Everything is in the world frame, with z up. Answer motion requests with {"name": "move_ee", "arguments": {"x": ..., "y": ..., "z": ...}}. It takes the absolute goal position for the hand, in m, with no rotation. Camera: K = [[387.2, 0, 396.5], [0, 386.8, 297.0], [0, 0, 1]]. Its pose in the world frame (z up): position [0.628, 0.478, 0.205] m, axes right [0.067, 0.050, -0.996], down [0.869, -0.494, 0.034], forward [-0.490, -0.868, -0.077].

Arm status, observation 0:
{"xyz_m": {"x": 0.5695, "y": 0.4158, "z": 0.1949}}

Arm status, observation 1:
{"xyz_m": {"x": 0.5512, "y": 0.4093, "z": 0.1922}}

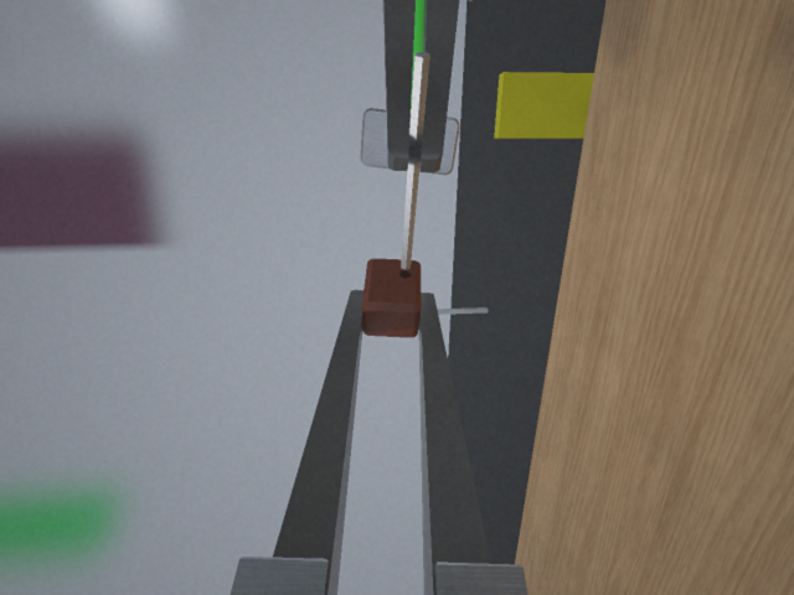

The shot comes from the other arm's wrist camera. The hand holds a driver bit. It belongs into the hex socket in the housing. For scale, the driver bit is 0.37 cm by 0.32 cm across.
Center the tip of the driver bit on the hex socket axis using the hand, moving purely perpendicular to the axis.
{"name": "move_ee", "arguments": {"x": 0.5512, "y": 0.4093, "z": 0.1922}}
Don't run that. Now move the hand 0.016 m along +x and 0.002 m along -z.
{"name": "move_ee", "arguments": {"x": 0.5672, "y": 0.4093, "z": 0.1902}}
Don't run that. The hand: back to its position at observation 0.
{"name": "move_ee", "arguments": {"x": 0.5695, "y": 0.4158, "z": 0.1949}}
